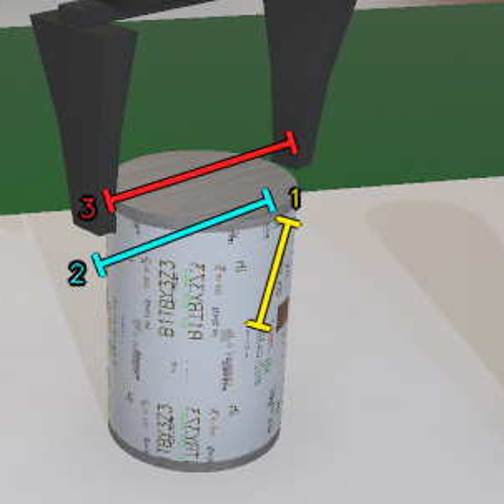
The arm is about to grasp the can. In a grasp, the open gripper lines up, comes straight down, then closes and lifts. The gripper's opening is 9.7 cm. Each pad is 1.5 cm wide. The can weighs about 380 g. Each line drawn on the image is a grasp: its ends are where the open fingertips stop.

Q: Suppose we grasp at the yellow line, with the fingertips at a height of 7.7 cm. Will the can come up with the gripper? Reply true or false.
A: false
